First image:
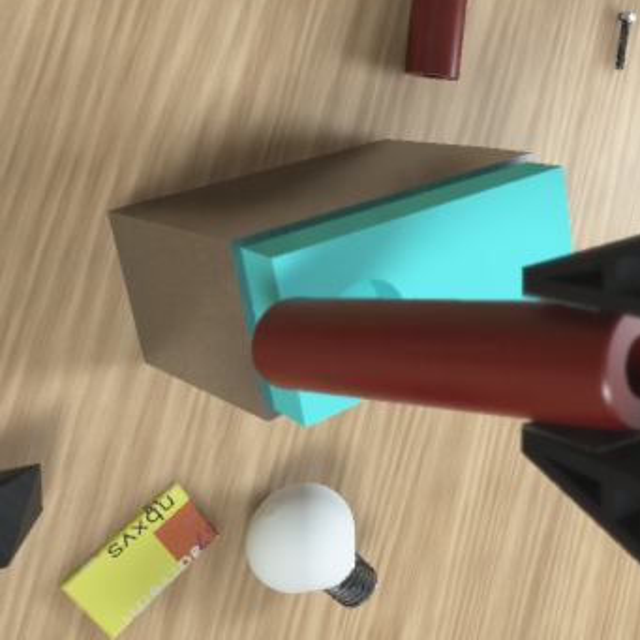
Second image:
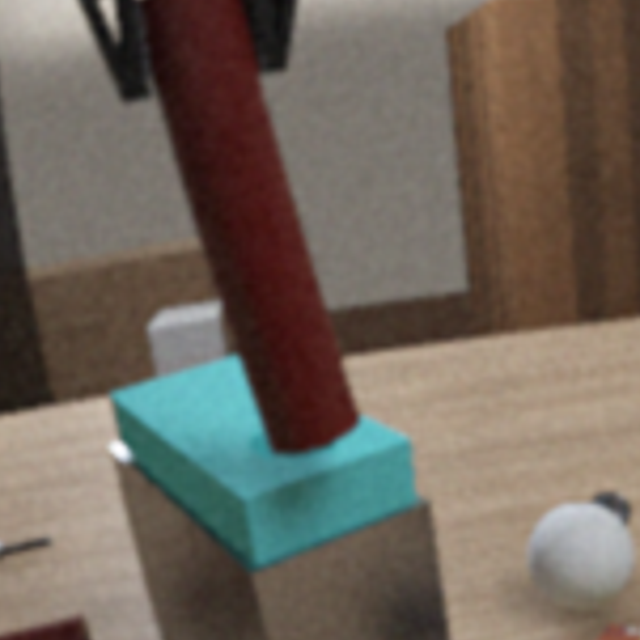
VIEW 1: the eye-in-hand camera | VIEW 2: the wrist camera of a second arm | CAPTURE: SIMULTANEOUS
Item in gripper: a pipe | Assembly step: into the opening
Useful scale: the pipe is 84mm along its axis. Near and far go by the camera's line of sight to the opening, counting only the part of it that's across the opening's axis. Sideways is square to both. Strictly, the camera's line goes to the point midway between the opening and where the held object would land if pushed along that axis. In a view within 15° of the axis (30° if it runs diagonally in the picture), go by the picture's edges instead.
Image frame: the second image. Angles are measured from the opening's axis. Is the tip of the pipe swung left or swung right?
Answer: It's swung right.

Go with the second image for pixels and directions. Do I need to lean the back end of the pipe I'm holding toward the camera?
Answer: Yes.

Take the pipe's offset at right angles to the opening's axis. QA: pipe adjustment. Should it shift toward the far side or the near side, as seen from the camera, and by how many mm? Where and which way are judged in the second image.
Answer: Far side, 22.0 mm

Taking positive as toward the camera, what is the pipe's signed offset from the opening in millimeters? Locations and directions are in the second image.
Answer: +22.0 mm

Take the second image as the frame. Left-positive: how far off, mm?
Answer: -3.8 mm
